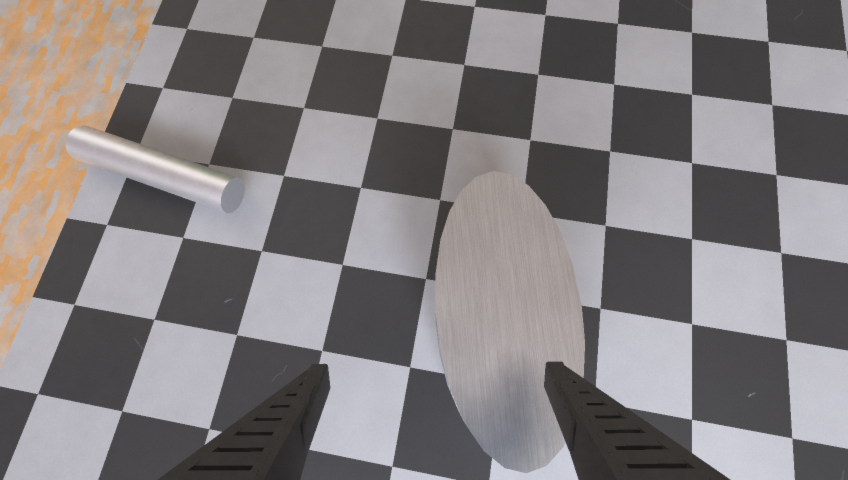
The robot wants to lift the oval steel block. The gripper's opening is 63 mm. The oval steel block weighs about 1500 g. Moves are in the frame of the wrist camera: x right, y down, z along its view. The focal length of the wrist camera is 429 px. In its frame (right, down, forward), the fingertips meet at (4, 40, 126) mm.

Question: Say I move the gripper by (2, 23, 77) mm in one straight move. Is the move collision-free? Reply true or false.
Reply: false
